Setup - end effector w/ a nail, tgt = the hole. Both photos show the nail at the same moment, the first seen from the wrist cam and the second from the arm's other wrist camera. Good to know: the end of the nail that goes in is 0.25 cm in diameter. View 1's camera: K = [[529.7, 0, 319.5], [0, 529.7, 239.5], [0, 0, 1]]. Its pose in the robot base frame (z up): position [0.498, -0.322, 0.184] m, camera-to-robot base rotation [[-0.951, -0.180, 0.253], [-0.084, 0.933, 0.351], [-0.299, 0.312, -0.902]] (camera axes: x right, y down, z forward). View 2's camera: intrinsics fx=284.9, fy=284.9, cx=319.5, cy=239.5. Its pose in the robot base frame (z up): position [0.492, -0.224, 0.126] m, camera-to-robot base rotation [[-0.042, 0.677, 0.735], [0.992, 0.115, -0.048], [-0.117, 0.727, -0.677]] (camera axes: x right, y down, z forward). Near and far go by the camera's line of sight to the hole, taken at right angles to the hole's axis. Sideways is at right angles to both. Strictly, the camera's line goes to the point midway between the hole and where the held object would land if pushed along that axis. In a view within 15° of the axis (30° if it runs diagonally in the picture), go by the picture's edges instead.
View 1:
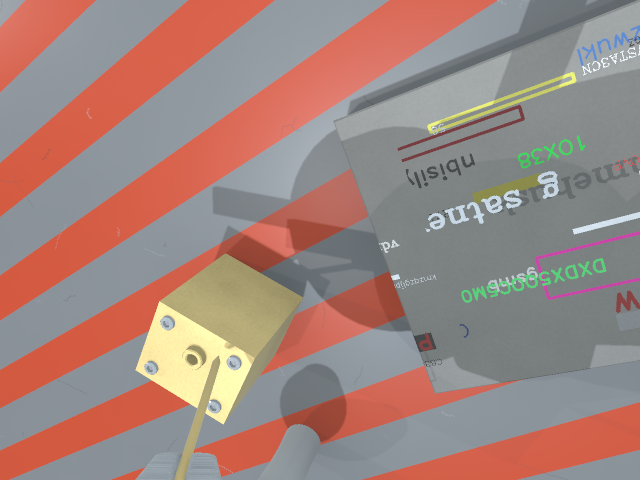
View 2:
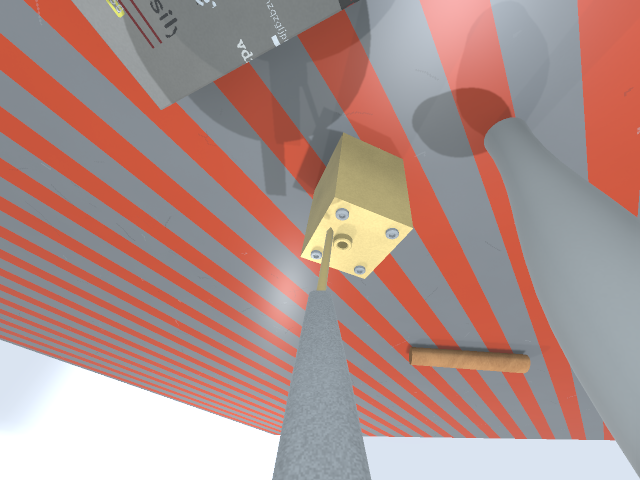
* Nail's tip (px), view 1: (218, 355)
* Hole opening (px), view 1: (191, 360)
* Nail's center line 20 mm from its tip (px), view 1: (206, 394)
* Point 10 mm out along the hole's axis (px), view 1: (175, 376)
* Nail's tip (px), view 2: (330, 227)
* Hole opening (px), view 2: (342, 245)
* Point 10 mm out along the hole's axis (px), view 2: (340, 265)
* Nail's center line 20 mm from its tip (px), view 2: (326, 256)
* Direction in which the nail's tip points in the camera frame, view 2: [0.10, -0.49, 0.87]
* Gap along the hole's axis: 1.1 mm
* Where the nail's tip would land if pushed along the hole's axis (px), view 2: (331, 225)
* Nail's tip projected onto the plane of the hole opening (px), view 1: (220, 354)
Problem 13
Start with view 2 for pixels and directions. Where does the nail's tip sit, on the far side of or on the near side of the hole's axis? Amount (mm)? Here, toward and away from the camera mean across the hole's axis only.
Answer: 10.4 mm to the near side
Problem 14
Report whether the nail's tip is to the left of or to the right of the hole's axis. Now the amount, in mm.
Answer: 5.1 mm left
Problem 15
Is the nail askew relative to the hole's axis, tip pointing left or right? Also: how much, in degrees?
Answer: 0°
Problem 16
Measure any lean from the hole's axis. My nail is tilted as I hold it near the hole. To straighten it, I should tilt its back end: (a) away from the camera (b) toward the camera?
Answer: a
